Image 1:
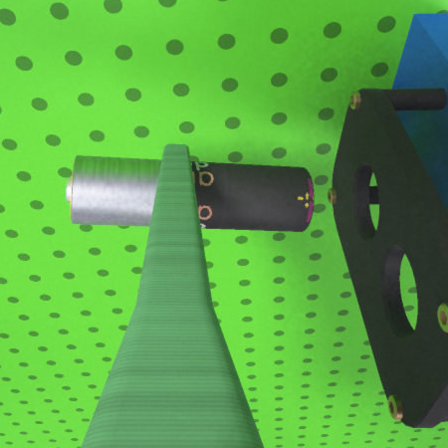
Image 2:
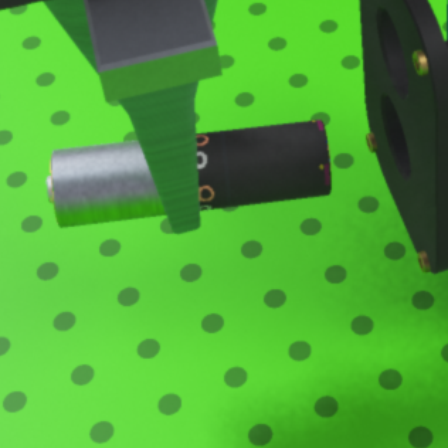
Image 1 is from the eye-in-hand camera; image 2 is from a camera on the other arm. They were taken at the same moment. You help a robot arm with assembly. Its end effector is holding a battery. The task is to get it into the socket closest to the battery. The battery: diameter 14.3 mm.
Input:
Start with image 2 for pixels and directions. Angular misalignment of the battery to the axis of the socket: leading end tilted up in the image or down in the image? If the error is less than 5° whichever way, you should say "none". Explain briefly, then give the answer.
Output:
Leading end at (326, 157)
50 mm back along its center line: (55, 188)
If it were straight, that would be at (61, 231)
The difference has a component of 43.1 px up in the image
At about 5.54 px/mm, that's 43.1 / 5.54 = 7.8 mm
Its tail end leans asin(7.8 / 50) = 9° that way, so its leading end points down in the image
Answer: Down

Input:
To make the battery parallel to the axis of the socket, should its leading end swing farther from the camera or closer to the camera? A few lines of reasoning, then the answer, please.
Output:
If it were straight, the battery would be seen about 82° from end-on
It's seen about 84° from end-on
Its tail end leans 84 - 82 = 2° farther from the camera, so its leading end points closer to the camera
Answer: Farther
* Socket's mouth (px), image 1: (364, 201)
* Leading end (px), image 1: (302, 199)
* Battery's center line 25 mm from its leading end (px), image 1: (191, 194)
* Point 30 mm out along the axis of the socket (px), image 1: (228, 203)
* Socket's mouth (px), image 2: (395, 136)
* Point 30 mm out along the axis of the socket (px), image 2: (242, 179)
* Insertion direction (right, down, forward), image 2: [0.95, -0.24, 0.21]
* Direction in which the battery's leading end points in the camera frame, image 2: [0.98, -0.10, 0.15]
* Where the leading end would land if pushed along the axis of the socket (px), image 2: (394, 137)
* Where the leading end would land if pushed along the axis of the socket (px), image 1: (364, 198)

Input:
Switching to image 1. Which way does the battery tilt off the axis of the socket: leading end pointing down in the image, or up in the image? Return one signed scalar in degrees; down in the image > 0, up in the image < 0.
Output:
3
